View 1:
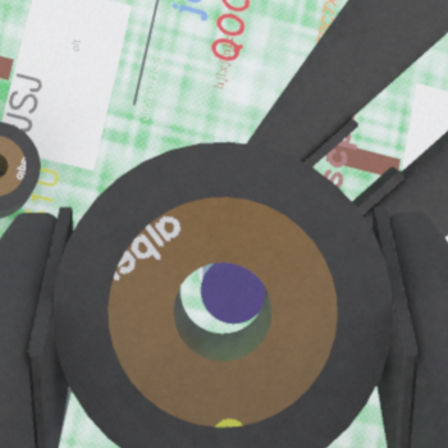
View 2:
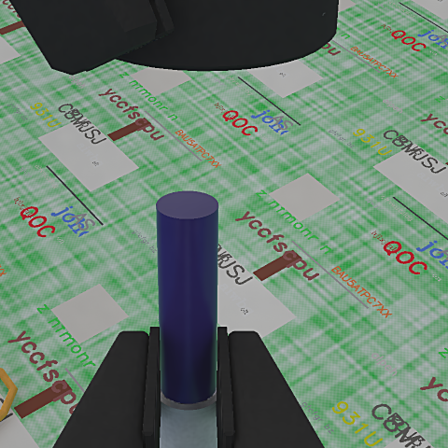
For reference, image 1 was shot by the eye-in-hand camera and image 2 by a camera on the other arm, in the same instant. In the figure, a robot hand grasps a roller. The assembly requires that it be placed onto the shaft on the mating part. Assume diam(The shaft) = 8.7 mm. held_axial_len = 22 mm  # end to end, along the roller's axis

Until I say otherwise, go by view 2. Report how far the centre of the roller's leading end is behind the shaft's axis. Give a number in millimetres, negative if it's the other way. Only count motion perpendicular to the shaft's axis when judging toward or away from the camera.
-0.4
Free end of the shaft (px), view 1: (233, 290)
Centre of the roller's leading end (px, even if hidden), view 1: (222, 291)
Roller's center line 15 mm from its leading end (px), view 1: (222, 304)
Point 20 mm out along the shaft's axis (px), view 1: (235, 306)
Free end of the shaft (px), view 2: (187, 204)
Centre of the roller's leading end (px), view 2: (206, 30)
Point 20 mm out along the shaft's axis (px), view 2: (186, 64)
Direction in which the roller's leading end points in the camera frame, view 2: [0.00, 0.86, 0.51]
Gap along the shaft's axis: 24.5 mm
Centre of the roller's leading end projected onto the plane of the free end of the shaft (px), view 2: (205, 205)
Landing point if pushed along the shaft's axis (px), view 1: (222, 273)
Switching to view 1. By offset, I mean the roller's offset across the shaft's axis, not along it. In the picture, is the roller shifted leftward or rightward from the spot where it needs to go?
It's shifted leftward.
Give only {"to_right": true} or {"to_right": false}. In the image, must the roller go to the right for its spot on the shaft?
{"to_right": true}
